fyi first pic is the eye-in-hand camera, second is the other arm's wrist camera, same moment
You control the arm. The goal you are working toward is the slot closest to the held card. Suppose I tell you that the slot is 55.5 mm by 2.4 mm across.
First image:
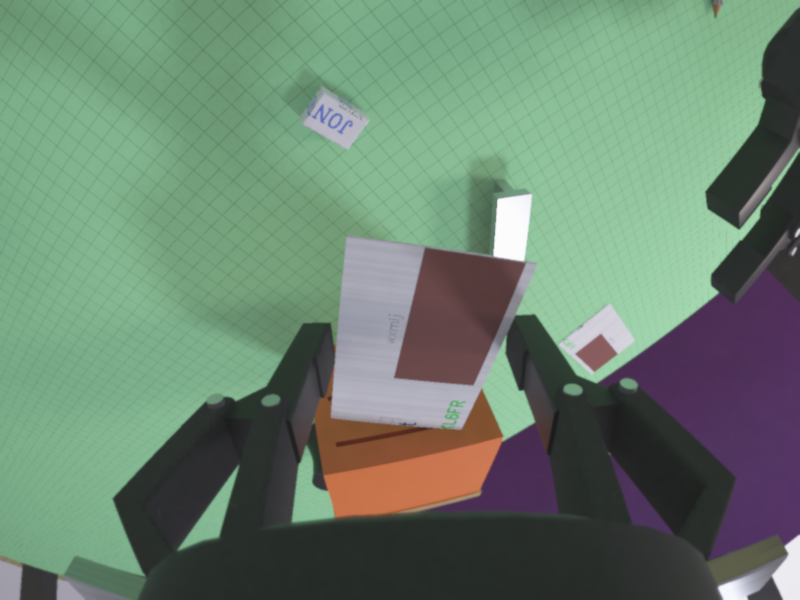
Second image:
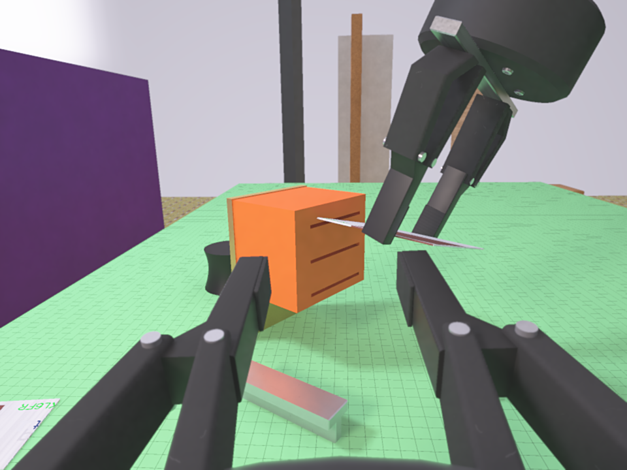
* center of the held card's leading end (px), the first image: (397, 424)
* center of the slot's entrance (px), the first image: (401, 432)
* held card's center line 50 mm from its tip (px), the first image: (420, 340)
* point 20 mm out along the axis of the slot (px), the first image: (402, 406)
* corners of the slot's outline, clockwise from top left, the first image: (335, 442), (462, 417), (464, 421), (336, 447)
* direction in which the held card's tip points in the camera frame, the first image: [-0.16, 0.75, 0.64]
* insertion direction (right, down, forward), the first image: [-0.03, 0.74, 0.67]
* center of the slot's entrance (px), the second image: (336, 219)
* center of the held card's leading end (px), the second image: (345, 221)
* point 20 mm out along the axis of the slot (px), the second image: (360, 223)
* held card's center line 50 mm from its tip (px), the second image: (405, 234)
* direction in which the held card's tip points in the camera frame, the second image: [-0.66, -0.19, 0.73]
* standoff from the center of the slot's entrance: 6 mm
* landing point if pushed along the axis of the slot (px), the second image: (338, 220)
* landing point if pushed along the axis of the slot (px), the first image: (396, 432)
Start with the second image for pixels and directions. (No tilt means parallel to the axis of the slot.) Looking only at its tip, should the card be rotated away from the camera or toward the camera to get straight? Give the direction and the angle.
Toward the camera, 8°
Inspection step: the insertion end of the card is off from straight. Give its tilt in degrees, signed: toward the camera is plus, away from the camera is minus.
-8°
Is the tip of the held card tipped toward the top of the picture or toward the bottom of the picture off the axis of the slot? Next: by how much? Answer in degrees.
up, 2°
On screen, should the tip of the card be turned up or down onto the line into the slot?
down
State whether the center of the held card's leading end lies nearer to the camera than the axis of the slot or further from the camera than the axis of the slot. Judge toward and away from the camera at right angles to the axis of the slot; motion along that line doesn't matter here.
further
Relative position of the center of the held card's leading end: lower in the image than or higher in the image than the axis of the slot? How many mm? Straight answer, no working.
0 mm
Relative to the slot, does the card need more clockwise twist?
No.
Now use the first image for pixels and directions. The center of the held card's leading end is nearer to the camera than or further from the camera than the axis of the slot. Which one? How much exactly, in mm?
0 mm
